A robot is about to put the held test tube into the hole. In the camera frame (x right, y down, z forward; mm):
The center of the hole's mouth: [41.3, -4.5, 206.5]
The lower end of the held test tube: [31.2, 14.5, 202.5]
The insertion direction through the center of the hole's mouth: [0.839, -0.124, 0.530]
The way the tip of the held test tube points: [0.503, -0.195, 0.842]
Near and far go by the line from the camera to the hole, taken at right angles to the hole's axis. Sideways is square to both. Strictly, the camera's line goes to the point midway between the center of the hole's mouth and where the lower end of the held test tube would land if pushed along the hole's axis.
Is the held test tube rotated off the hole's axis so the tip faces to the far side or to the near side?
Far side
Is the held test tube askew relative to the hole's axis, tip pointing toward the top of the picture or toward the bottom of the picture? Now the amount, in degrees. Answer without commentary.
Up, 9°
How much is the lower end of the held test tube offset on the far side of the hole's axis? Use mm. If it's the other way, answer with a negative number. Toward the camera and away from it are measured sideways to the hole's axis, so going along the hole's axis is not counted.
4.5
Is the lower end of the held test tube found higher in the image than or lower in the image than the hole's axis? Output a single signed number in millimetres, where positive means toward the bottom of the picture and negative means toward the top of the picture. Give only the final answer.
17.1
